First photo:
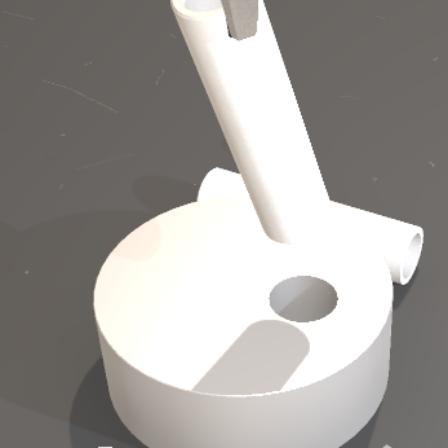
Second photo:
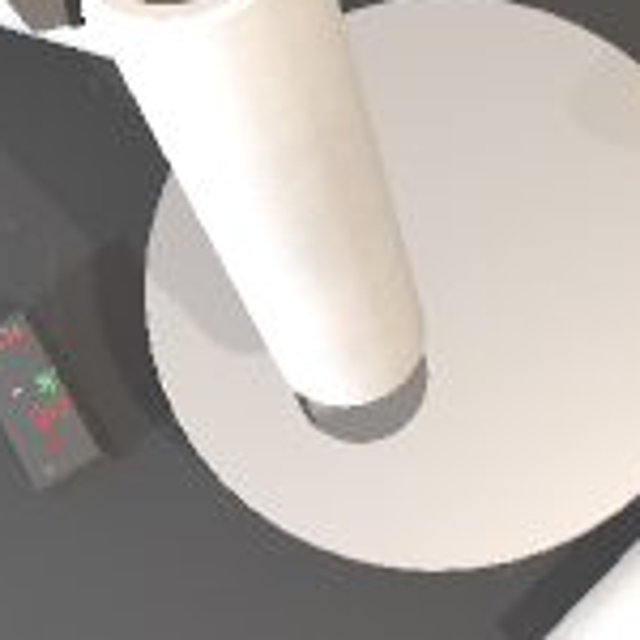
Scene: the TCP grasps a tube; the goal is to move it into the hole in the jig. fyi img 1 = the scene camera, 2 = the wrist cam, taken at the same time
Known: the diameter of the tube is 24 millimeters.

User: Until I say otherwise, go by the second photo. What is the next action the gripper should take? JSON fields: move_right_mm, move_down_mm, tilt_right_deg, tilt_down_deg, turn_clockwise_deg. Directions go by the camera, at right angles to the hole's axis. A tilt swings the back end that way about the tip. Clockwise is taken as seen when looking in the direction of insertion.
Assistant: {"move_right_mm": -1.2, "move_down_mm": 1.4, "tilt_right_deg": 4, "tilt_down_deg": 16, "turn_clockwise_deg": 0}
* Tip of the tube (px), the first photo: [296, 216]
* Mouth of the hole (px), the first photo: [303, 298]
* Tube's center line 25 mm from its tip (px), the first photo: [277, 164]
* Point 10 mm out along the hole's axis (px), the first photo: [303, 277]
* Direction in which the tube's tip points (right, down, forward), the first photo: [0.23, 0.55, 0.80]
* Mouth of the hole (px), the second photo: [359, 376]
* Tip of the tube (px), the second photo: [348, 335]
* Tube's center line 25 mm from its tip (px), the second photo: [318, 260]
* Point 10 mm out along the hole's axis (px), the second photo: [355, 368]
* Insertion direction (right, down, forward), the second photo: [0.19, 0.13, 0.97]
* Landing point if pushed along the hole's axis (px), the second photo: [366, 368]
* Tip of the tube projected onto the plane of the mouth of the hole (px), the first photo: [298, 297]
